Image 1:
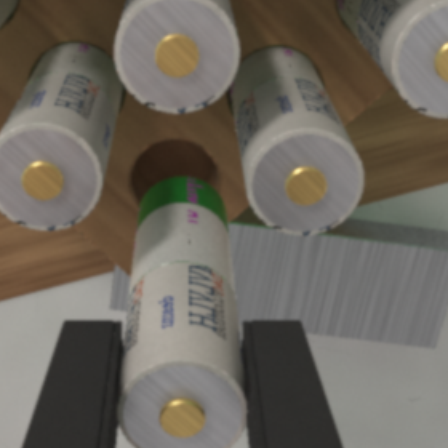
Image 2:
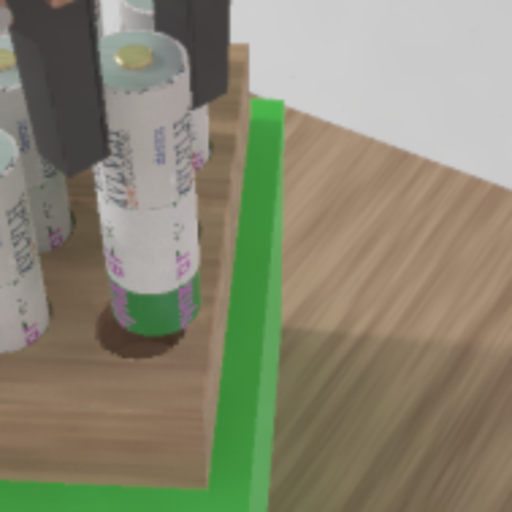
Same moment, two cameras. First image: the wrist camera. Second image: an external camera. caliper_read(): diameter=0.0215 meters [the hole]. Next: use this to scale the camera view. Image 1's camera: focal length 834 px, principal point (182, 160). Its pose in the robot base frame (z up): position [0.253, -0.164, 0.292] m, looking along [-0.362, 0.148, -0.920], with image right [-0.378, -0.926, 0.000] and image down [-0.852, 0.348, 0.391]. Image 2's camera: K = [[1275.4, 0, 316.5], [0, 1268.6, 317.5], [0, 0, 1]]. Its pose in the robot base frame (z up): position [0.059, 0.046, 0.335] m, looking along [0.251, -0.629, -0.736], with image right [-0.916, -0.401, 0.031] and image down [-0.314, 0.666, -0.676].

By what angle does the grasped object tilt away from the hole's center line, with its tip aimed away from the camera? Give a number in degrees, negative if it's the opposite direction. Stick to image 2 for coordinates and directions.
0

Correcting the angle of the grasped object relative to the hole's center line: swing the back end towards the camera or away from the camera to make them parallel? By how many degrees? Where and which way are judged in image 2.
0°

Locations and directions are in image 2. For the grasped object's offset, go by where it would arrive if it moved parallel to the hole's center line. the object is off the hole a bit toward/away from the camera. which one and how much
toward, 3 mm

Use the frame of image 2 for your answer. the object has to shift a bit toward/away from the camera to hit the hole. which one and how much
away, 3 mm
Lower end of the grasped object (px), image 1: (182, 216)
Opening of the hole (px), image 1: (174, 181)
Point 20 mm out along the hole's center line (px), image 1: (173, 218)
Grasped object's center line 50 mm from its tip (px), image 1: (182, 341)
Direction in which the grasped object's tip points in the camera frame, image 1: [0.00, -0.39, 0.92]
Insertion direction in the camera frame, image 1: [0.00, -0.39, 0.92]
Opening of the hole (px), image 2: (140, 323)
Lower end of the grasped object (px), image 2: (156, 303)
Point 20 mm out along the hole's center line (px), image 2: (134, 265)
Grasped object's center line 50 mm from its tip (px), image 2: (141, 139)
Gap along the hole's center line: 9 mm
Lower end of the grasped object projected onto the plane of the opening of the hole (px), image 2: (159, 330)
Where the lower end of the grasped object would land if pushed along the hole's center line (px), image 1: (182, 198)

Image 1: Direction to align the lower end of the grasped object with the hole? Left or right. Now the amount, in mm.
Left, 2 mm

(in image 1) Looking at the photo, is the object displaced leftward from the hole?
No
